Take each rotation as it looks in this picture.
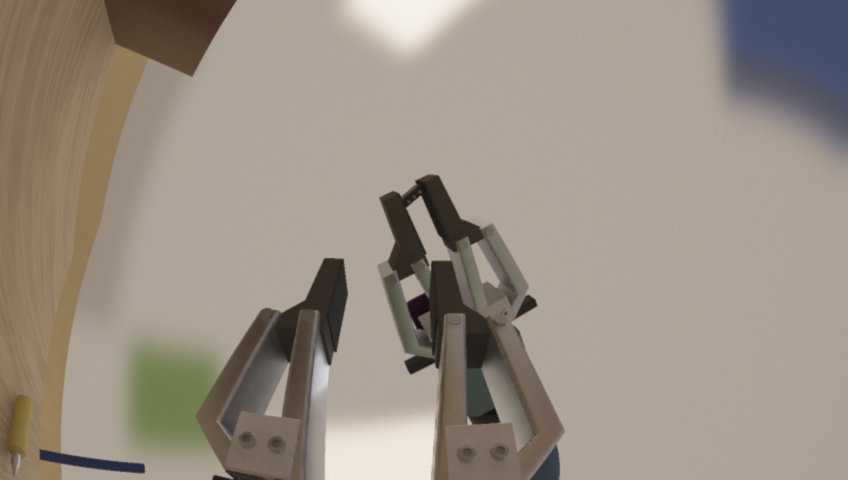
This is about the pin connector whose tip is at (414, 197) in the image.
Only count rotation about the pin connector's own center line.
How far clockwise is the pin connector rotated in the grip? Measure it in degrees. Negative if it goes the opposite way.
-16
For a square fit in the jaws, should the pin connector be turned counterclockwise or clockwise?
Clockwise
